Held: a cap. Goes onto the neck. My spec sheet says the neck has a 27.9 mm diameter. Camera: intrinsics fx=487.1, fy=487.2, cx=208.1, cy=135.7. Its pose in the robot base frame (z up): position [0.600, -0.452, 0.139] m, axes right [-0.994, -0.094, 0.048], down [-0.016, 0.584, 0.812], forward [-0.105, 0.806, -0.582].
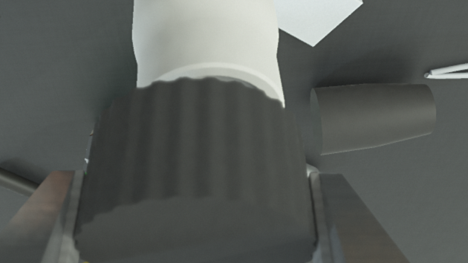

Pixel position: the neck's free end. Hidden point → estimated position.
[210, 116]

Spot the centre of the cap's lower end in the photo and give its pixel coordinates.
[198, 146]

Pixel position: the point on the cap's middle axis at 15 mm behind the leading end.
[196, 229]

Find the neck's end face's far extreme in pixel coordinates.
[212, 155]

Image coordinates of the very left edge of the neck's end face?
[139, 120]

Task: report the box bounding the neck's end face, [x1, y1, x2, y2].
[139, 67, 281, 155]

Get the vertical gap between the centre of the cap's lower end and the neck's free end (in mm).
10.0 mm

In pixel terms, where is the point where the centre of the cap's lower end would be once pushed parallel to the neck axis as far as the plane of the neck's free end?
[196, 101]

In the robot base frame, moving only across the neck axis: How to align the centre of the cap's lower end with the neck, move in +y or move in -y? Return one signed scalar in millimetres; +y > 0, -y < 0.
4.5

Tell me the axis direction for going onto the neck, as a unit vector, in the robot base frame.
[0.00, 0.00, -1.00]

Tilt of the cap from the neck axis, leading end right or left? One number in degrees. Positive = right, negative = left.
3

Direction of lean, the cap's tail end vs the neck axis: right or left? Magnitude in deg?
left, 3°

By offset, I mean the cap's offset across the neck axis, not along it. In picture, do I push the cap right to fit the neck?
Yes

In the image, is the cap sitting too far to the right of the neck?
No

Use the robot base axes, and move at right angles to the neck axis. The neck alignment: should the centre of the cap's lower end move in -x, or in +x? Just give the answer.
-x

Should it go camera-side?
No.

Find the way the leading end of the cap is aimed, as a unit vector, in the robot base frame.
[-0.05, 0.00, -1.00]
